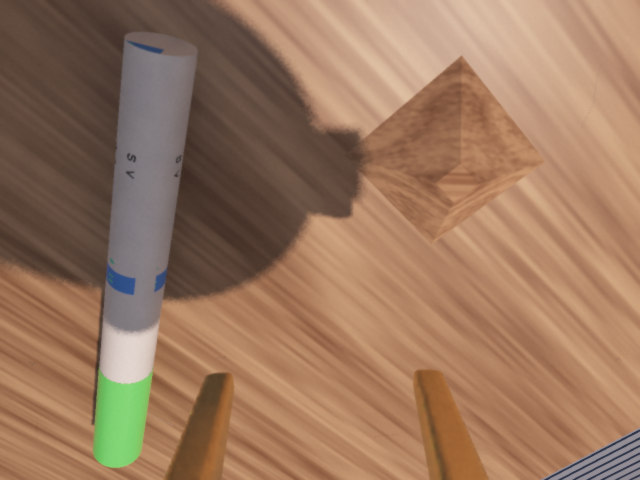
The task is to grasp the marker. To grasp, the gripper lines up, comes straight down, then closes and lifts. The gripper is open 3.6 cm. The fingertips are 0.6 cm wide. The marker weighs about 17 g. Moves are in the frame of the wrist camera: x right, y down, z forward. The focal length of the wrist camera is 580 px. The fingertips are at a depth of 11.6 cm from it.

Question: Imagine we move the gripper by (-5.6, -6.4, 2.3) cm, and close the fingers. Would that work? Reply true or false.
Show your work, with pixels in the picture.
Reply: Open fingertips: (15, 89) and (165, 87)
Their height above the table: 0.5 cm
Way in: a finger hits the marker at (153, 94).
Answer: false
